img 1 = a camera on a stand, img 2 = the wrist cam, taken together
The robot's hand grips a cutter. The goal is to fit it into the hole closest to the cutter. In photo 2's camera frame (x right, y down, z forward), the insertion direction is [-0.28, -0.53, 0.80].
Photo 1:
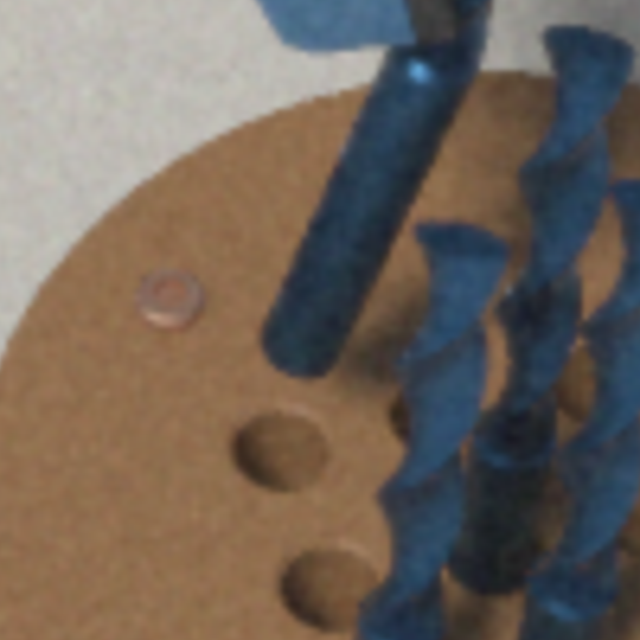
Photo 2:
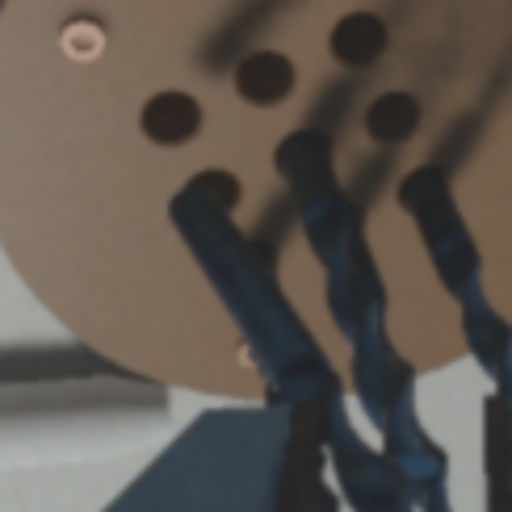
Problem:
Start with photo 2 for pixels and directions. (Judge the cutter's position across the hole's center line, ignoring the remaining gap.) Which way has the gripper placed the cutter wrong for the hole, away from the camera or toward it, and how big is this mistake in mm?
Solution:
Away from the camera, 1.9 mm.
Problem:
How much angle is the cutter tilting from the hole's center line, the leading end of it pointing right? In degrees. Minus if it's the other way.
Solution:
-11
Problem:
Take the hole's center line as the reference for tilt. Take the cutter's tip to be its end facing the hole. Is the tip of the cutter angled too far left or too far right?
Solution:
Too far left
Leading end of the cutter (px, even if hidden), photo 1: (297, 349)
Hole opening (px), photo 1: (282, 447)
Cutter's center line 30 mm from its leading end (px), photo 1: (440, 42)
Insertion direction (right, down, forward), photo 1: [0.05, 0.62, 0.78]
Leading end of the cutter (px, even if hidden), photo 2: (191, 204)
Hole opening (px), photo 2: (172, 118)
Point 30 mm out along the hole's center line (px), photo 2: (209, 286)
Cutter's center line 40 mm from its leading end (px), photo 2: (356, 456)
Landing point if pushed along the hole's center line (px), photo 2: (175, 134)
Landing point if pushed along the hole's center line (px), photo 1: (284, 472)
